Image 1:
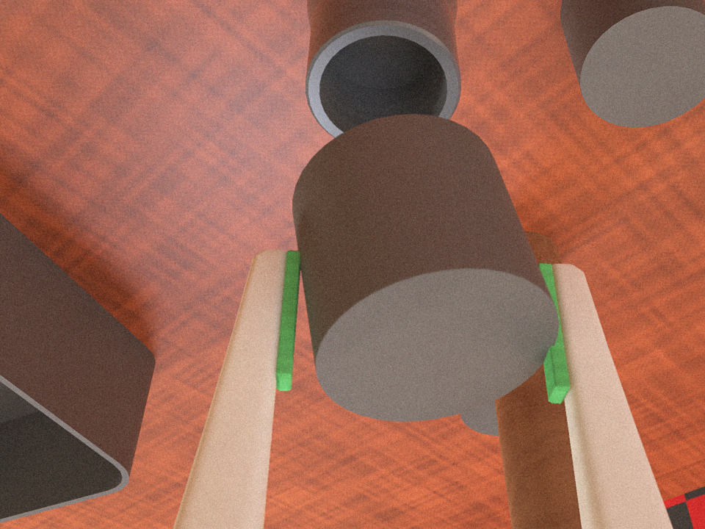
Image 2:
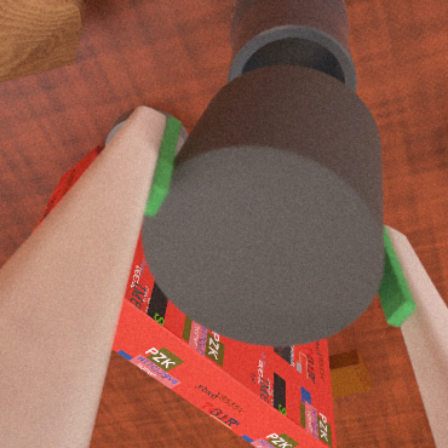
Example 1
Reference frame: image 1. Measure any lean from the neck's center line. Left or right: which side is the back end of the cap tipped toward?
Right
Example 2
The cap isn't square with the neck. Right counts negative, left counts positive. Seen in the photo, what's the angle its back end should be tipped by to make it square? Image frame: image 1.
10°
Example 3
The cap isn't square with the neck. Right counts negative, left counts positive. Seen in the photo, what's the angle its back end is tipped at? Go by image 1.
-10°
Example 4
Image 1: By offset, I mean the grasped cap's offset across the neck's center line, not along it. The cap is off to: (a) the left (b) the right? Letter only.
b
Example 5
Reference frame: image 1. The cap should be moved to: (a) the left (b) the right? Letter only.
a
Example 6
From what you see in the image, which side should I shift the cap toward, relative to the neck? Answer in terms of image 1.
The left
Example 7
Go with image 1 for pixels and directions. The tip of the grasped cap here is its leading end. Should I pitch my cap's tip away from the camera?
Yes.
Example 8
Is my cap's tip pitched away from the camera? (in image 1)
No.
